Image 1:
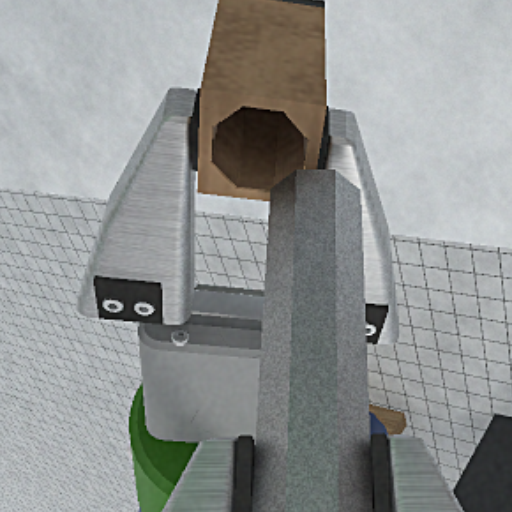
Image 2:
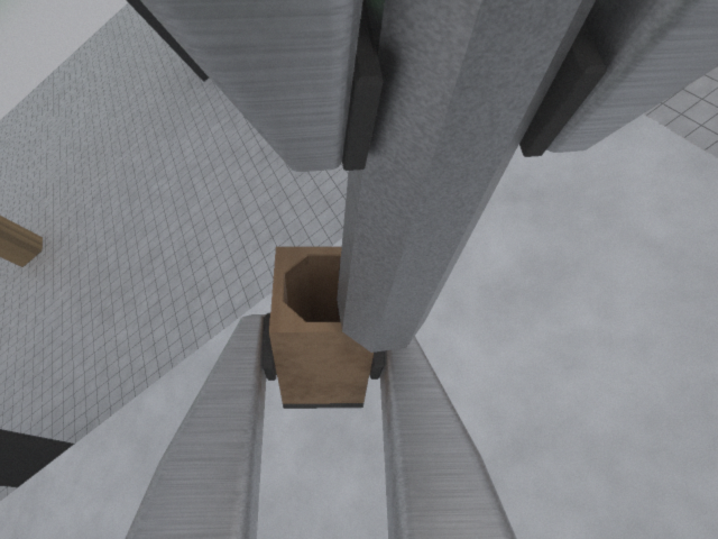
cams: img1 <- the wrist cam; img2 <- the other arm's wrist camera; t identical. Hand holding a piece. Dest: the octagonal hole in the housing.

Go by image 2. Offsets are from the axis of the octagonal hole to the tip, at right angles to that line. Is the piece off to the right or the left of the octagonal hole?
It's off to the right.
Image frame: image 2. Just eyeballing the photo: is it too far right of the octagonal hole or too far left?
It's too far right.
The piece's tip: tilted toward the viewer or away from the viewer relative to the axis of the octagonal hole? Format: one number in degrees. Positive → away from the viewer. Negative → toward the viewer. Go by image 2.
8.0
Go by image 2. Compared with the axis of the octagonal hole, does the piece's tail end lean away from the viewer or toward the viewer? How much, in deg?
8.0° toward
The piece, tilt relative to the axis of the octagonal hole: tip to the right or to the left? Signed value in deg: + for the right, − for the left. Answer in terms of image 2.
-1.4
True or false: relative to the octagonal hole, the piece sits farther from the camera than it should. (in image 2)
False
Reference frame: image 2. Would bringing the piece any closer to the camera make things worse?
Yes
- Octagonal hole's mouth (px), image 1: (259, 151)
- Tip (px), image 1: (315, 203)
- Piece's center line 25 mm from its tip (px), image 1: (314, 296)
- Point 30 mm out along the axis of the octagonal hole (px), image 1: (250, 246)
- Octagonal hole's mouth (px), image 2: (323, 286)
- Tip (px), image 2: (380, 310)
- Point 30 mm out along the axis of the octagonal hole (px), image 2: (324, 198)
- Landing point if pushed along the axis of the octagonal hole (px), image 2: (379, 317)
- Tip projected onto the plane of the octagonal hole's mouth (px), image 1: (315, 193)
